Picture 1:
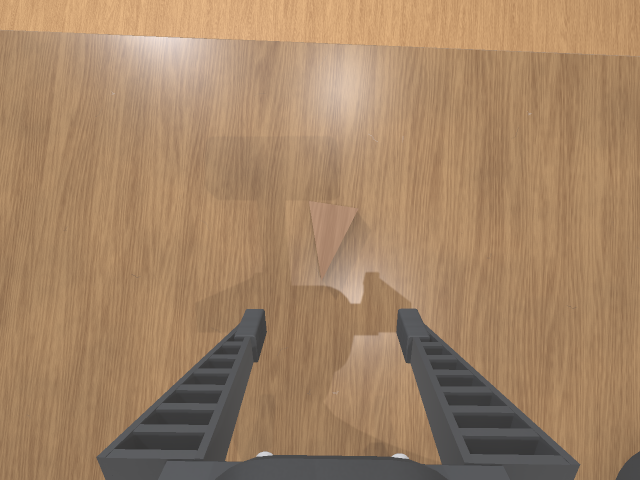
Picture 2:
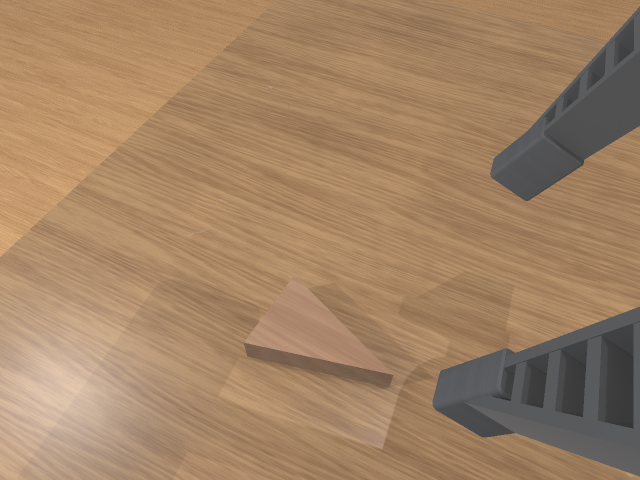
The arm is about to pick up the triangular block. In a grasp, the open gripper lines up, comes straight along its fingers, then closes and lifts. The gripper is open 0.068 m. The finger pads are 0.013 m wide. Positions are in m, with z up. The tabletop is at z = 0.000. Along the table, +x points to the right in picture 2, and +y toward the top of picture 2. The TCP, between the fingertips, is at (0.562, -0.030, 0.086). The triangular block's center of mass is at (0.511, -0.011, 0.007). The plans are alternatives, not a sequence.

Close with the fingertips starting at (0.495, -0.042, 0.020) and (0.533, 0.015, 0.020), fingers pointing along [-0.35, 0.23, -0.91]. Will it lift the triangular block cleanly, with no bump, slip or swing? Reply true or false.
false

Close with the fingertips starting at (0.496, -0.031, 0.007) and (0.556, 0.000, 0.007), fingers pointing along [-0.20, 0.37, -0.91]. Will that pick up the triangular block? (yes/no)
yes

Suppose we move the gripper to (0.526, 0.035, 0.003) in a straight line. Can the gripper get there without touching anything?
No
